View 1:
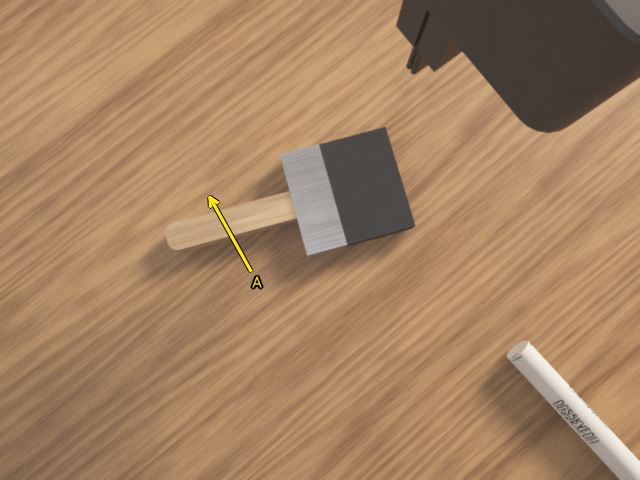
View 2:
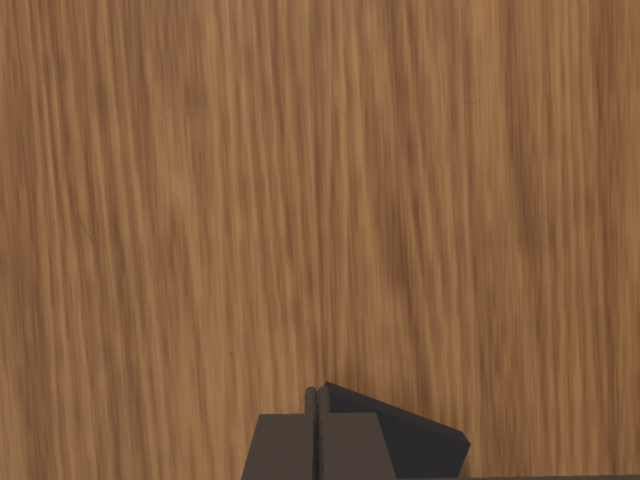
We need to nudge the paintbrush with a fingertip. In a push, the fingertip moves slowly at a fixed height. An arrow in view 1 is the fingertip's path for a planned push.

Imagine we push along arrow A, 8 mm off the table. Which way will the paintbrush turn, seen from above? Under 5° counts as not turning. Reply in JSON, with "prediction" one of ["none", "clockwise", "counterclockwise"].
{"prediction": "clockwise"}
